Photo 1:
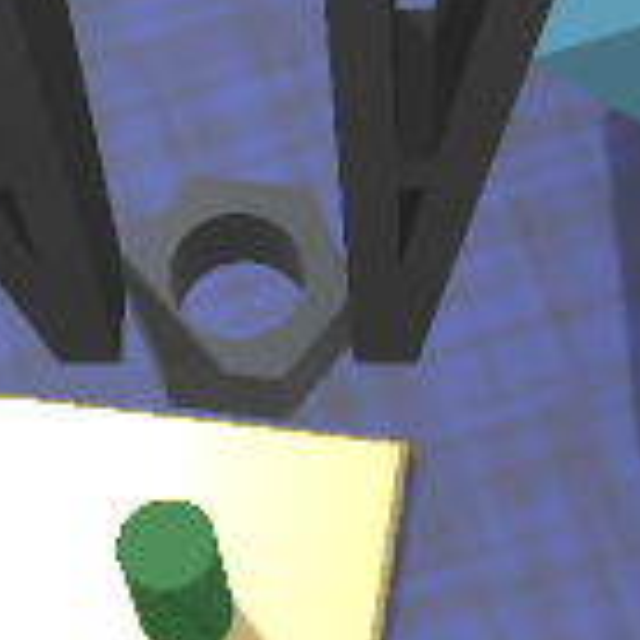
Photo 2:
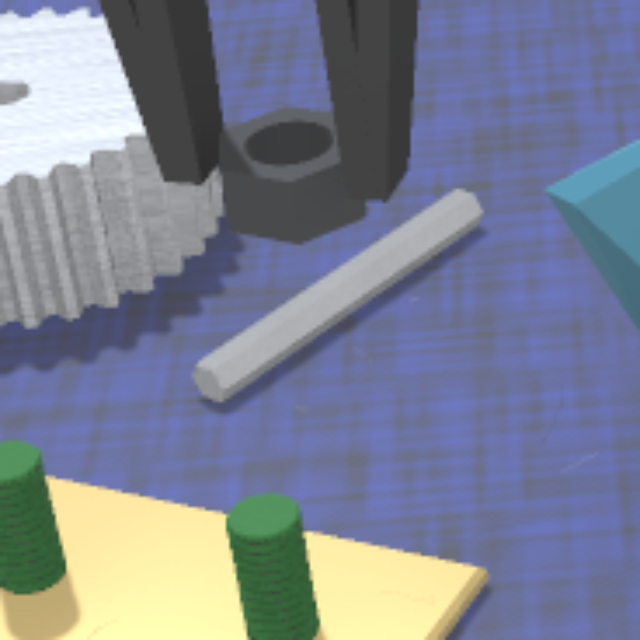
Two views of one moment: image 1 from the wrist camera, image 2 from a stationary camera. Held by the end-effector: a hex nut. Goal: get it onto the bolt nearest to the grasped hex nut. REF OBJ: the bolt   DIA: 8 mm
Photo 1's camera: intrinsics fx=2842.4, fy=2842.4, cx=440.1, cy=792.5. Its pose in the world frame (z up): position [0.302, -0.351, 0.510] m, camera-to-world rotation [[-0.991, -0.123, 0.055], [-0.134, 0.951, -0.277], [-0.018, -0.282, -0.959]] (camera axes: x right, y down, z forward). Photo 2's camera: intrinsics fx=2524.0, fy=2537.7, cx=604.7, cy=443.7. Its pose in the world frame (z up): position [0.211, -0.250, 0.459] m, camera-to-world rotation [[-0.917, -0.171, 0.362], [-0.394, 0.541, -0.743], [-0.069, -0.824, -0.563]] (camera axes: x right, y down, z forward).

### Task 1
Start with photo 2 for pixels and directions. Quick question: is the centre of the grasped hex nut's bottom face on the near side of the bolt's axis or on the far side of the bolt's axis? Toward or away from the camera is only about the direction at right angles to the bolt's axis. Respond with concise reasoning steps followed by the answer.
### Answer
Photo 2: lower end at (298, 206), bolt at (262, 514)
Photo 1: lower end at (244, 322), bolt at (165, 543)
Let g be the gap along the axis, d the offset away from photo 2's camera, and s the offset to the right in photo 2
s ≈ 8.4 mm
In photo 2 it looks 27.8 mm out along the axis: 0.82 g + 0.57 d - 0.01 s = 27.8
In photo 1 it looks 12.0 mm out along the axis: 0.38 g + 0.91 d + 0.15 s = 12.0
Solving: g = 36.4 mm, d = -3.4 mm
Answer: near side
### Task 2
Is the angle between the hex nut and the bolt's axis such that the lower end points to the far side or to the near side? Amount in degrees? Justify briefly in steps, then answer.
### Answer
Lower end at (298, 206)
10 mm back along its center line: (284, 112)
If it were straight, that would be at (283, 111)
The difference has a component of 1.1 px to the near side
At about 4.86 px/mm, that's 1.1 / 4.86 = 0.2 mm
Its upper end leans asin(0.2 / 10) = 1° that way, so its lower end points to the far side
Answer: far side, 1 deg
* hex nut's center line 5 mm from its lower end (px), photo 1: (238, 288)
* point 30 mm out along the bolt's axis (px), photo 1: (115, 376)
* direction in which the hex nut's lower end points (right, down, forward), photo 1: [0.00, 0.27, 0.96]
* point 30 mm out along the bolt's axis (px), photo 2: (217, 261)
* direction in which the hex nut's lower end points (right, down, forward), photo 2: [0.06, 0.81, 0.58]
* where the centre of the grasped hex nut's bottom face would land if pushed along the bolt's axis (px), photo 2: (346, 519)
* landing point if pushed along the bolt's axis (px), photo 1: (284, 534)
